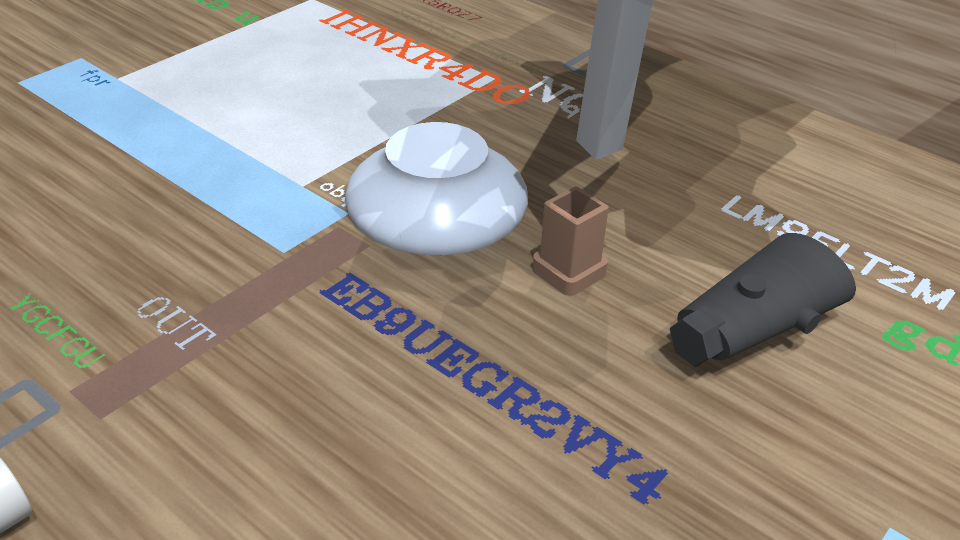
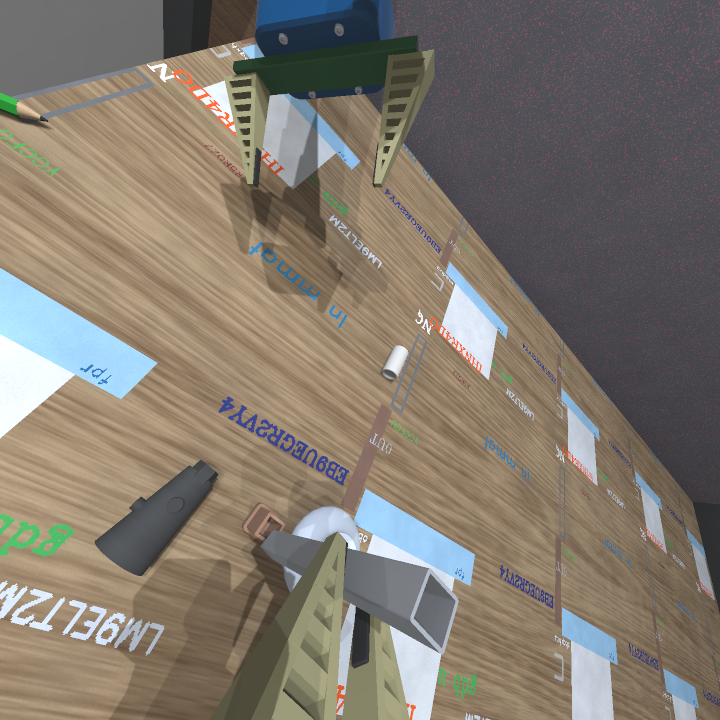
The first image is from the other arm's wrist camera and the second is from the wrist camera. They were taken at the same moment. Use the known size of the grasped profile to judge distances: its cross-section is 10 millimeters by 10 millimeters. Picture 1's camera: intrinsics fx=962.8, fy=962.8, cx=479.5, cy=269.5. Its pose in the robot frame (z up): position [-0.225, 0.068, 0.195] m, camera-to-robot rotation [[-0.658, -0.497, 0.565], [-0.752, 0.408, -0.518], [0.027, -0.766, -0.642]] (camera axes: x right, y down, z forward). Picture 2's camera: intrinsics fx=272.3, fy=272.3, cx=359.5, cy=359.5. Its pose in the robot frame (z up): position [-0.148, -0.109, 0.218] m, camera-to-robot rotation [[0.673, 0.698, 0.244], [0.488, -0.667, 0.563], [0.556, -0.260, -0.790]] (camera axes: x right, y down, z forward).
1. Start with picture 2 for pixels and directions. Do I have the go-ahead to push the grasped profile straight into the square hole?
No. Swing the grasped profile's tail end 3° right and 9° toward the bottom of the picture, pivoting on its tip. Twist it 9° counterclockwise, as seen from its tail end. Shift the grasped profile 4.4 mm right and 2.5 mm toward the top of the picture. Then push it straight in.
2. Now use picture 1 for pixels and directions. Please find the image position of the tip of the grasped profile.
(599,144)
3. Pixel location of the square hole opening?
(576,204)
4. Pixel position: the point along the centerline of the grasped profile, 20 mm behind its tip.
(609,88)
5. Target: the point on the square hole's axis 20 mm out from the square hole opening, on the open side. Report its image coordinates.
(583,147)
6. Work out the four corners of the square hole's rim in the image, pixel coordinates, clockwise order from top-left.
(551,202), (576,189), (601,205), (576,218)
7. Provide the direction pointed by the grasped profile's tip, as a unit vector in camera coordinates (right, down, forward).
[-0.04, 0.66, 0.75]
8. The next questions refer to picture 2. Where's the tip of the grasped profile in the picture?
(273,544)
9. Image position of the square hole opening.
(270,529)
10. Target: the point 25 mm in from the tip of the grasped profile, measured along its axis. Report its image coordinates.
(287,549)
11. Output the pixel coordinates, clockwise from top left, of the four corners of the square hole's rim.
(270,516), (282,525), (271,542), (258,533)
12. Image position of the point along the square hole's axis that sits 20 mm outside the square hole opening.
(281,537)
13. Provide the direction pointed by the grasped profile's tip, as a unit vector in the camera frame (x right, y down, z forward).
[-0.51, 0.41, 0.76]
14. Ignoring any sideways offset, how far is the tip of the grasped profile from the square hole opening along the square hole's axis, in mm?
20.3 mm
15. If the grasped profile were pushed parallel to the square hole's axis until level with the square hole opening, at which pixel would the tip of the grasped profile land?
(263,535)
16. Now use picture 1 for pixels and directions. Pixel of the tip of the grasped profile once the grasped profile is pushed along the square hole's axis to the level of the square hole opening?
(592,201)
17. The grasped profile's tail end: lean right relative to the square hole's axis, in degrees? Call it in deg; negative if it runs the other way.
+2
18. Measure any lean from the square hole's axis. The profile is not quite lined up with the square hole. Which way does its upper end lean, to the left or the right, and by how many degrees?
To the right, 2°
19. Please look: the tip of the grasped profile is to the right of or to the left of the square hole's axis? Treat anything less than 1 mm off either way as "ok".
Right
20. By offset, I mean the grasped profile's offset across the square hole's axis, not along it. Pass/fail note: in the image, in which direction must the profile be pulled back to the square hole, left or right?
Left
